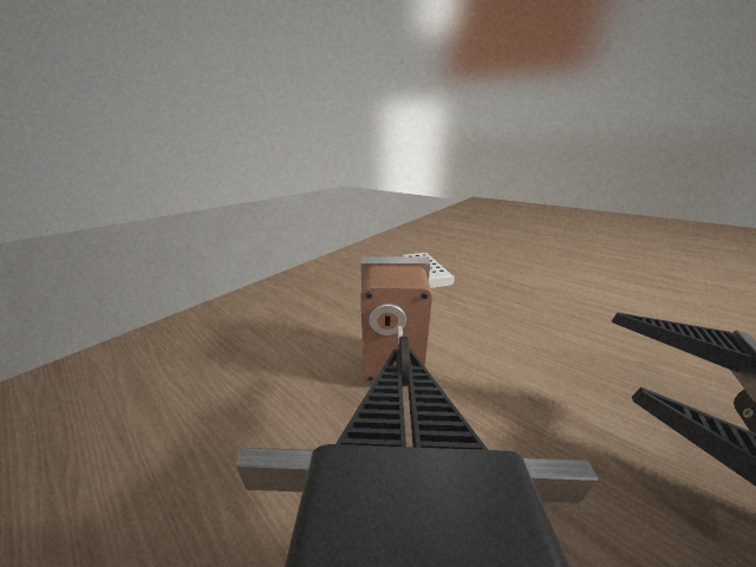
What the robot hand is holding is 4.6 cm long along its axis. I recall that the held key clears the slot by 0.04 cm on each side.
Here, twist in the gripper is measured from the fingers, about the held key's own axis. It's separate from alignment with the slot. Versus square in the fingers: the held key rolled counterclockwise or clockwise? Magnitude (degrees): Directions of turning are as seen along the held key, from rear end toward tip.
Can't tell exactly from this view: somewhere between 15 degrees clockwise and 14 degrees counterclockwise. I'd look again from closer, or from another side.
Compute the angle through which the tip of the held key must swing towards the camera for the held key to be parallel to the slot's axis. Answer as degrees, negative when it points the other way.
10
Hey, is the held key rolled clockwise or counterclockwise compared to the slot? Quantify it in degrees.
Unclear from this view: probably between 20 degrees clockwise and 9 degrees counterclockwise. A closer look or another angle would help.
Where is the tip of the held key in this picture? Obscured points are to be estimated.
x=399, y=328
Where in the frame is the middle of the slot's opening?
x=387, y=321
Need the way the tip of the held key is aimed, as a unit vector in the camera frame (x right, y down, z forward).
[0.02, -0.31, 0.95]
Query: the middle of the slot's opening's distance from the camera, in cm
17.5 cm
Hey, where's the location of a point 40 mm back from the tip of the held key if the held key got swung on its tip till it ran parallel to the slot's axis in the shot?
x=403, y=378
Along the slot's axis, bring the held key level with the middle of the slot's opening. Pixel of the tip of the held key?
x=399, y=320
